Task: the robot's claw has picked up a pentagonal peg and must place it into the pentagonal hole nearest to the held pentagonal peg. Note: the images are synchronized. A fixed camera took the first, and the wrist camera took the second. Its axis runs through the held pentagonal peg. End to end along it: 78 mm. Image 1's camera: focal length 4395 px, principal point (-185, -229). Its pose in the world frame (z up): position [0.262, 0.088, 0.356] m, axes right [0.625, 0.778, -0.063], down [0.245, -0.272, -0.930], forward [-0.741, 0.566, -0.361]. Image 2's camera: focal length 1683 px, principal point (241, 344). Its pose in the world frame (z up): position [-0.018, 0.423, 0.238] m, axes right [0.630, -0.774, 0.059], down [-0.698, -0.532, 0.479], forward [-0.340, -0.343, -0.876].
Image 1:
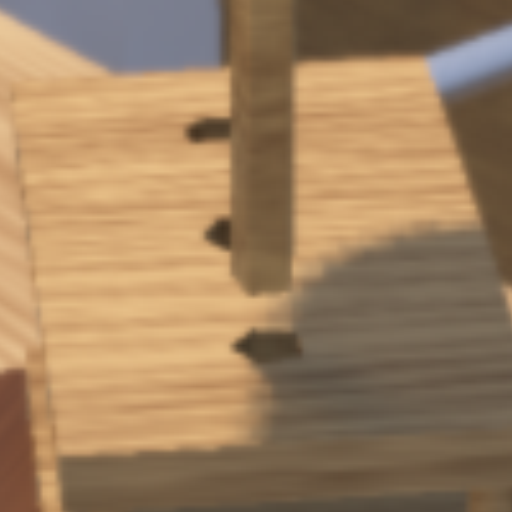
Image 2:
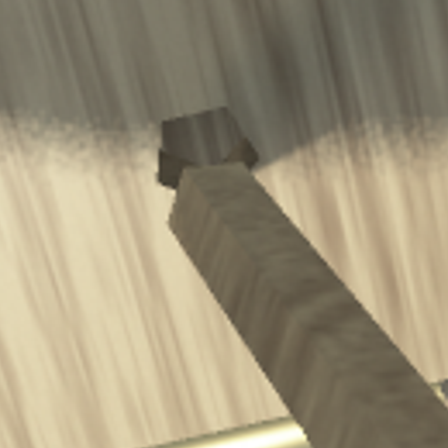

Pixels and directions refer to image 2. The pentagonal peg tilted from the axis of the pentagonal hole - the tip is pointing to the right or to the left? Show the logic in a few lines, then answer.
Tip at (213, 204)
30 mm back along its center line: (345, 381)
If it were straight, that would be at (236, 415)
The difference has a component of 111.6 px to the right
At about 17.31 px/mm, that's 111.6 / 17.31 = 6.4 mm
Its back end leans asin(6.4 / 30) = 12° that way, so its tip points to the left
=> left
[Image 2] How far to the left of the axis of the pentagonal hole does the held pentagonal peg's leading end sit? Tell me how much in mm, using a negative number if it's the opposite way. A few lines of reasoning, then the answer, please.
Tip at (213, 204), pentagonal hole at (204, 155)
Gap along the axis ≈ 8.8 mm
Pushed straight in, it lands at (208, 158)
Its miss has a component of 3.6 px to the right
Scale that way ≈ 12.84 px/mm
Offset = 3.6 / 12.84 = 0.3 mm
=> -0.3
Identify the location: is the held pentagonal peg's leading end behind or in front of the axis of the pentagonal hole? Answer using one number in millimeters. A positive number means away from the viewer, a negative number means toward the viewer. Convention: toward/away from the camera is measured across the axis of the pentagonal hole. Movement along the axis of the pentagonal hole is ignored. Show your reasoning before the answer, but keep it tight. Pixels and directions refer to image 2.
Image 2: tip at (213, 204), pentagonal hole at (204, 155)
Image 1: tip at (263, 276), pentagonal hole at (268, 345)
Let g be the gap along the axis, d the offset away from image 2's camera, and s the offset to the right in image 2
s ≈ 0.3 mm
In image 2 it looks 3.6 mm out along the axis: 0.38 g + 0.92 d = 3.6
In image 1 it looks 7.6 mm out along the axis: 0.88 g + 0.02 d - 0.48 s = 7.6
Solving: g = 8.8 mm, d = 0.3 mm
=> +0.3
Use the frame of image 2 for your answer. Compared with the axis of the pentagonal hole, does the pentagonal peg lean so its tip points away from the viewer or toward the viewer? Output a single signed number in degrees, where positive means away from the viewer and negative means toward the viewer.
+2
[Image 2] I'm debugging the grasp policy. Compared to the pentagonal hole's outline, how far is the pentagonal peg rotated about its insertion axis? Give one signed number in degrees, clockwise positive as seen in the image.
13°
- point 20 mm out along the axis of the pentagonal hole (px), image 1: (263, 185)
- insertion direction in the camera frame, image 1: [0.06, 0.93, 0.36]
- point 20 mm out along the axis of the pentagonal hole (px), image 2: (216, 268)
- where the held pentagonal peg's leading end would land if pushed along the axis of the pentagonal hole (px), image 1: (265, 346)
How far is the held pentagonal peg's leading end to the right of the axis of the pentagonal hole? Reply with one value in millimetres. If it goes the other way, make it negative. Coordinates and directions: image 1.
-0.3
